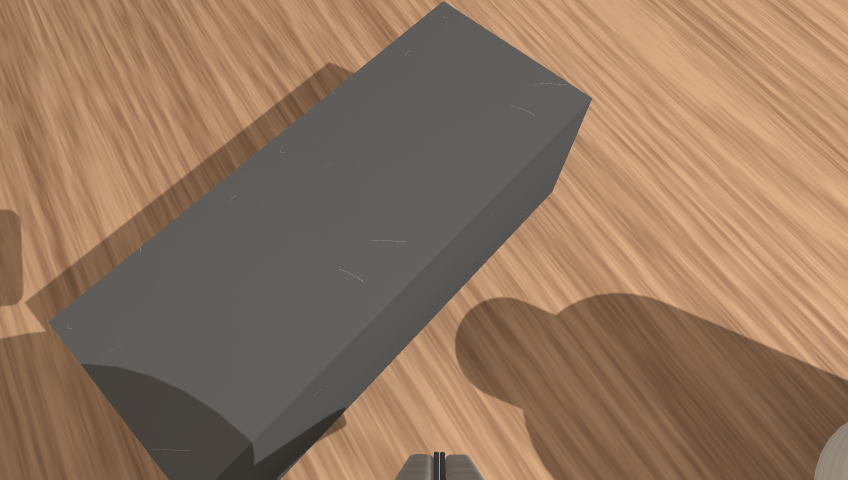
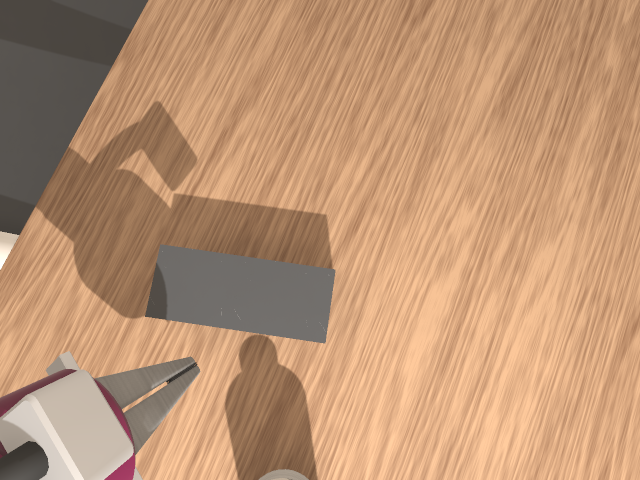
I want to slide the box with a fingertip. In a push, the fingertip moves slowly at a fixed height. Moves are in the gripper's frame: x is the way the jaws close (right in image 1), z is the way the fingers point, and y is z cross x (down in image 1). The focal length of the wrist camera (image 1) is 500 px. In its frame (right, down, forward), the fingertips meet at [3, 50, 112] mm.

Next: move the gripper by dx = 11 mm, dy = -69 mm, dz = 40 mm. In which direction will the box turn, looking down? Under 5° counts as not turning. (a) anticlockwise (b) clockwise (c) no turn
a

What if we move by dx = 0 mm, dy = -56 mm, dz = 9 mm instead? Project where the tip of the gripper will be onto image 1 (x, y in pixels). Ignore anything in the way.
[437, 211]
